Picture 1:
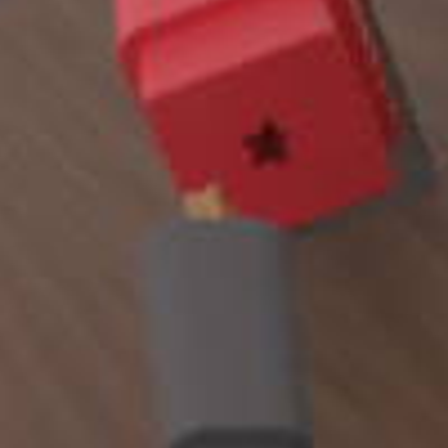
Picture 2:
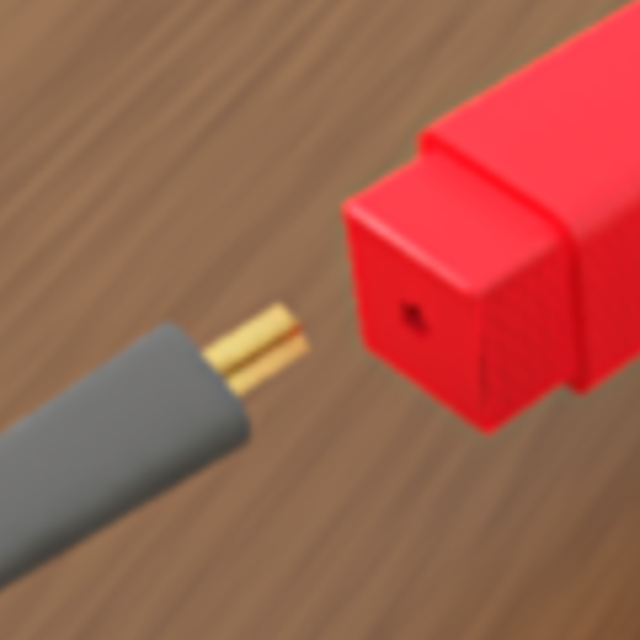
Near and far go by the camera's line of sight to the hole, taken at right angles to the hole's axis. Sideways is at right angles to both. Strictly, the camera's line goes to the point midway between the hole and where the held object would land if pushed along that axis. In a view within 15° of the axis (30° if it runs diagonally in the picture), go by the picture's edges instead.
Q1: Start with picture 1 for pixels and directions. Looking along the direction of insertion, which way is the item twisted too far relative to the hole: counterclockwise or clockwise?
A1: clockwise
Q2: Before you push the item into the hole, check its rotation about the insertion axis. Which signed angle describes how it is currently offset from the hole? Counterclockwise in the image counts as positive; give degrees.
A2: -22.9°
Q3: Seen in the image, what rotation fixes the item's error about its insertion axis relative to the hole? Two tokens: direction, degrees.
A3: anticlockwise 22.9
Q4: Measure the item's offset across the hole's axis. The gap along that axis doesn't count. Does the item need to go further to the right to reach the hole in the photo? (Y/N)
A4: Y
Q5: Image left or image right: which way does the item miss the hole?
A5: Image left
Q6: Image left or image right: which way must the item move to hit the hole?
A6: Image right
